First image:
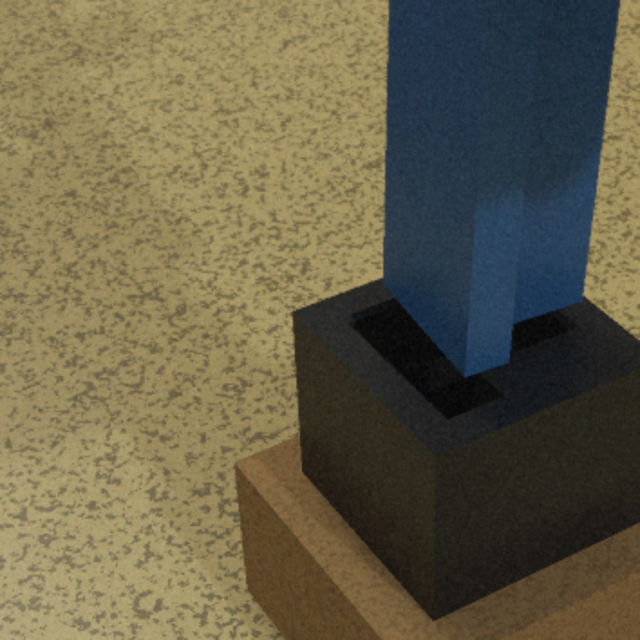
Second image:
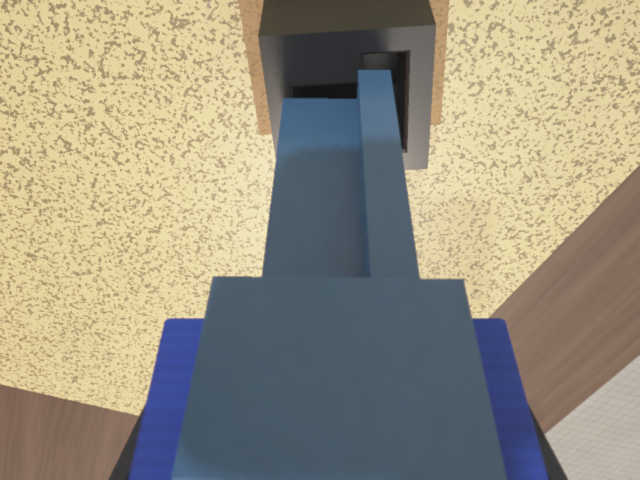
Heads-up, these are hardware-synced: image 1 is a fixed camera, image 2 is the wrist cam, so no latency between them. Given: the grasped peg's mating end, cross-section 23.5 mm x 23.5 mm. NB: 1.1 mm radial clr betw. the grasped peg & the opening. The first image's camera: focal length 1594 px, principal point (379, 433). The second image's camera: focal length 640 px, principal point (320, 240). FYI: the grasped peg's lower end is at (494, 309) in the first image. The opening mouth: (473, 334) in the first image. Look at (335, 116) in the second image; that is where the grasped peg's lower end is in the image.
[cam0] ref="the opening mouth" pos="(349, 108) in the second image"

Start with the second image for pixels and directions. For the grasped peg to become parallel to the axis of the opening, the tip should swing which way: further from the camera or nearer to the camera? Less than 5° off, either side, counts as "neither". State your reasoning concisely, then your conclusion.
Tip at (335, 116)
50 mm back along its center line: (335, 266)
If it were straight, that would be at (340, 273)
The difference has a component of 7.2 px nearer to the camera
At about 4.05 px/mm, that's 7.2 / 4.05 = 1.8 mm
Its tail end leans asin(1.8 / 50) = 2° that way, so its tip points further from the camera
Answer: neither

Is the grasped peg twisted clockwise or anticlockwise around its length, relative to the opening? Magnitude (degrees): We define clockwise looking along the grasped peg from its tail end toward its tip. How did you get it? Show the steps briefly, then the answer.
Across its tip, its midline runs from (286, 115) to (383, 116)
Matched to the opening, that would run from (287, 118) to (383, 113)
So it's rolled about 4° clockwise
Answer: Clockwise, 4°

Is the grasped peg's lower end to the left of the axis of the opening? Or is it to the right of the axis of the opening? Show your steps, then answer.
Tip at (335, 116), opening at (349, 108)
Gap along the axis ≈ 3.2 mm
Pushed straight in, it lands at (334, 108)
Its miss has a component of 14.9 px to the left
Scale that way ≈ 4.29 px/mm
Offset = 14.9 / 4.29 = 3.5 mm
Answer: Left

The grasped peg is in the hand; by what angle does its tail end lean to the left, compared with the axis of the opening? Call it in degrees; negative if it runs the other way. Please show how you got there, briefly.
Tip at (335, 116)
50 mm back along its center line: (335, 266)
If it were straight, that would be at (340, 273)
The difference has a component of 4.1 px to the left
At about 5.82 px/mm, that's 4.1 / 5.82 = 0.7 mm
Its tail end leans asin(0.7 / 50) = 1° that way, so its tip points to the right
Answer: 1
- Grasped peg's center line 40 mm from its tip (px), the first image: (514, 56)
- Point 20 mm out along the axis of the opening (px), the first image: (476, 216)
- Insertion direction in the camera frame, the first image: [0.02, 0.76, 0.65]
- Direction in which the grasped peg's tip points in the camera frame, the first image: [-0.02, 0.74, 0.67]
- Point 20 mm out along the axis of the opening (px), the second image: (353, 159)
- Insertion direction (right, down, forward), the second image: [0.00, -0.68, 0.73]
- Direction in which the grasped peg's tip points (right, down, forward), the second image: [0.02, -0.66, 0.75]
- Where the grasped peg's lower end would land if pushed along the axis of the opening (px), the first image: (493, 327)

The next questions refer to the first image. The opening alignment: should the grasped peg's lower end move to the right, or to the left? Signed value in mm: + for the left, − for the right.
2.9

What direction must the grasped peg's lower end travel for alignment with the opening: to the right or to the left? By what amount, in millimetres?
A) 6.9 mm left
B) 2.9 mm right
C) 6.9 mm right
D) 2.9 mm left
D
